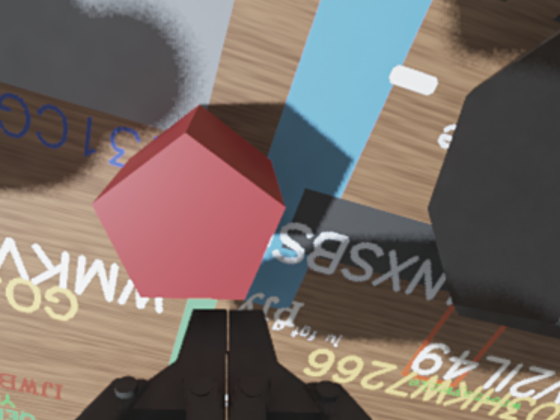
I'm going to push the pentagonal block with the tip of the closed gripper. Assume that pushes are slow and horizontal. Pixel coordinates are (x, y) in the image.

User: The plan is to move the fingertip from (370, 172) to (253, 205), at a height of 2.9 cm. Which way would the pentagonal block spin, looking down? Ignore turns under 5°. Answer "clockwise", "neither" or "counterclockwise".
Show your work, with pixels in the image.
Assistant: In the image, it goes mostly left.
The center of mass is at (196, 203). Projected to the push's height, it's at (191, 222).
The push's line passes through the center of mass.
Pushing left, through the center of mass, slides it with almost no turn.
Answer: neither
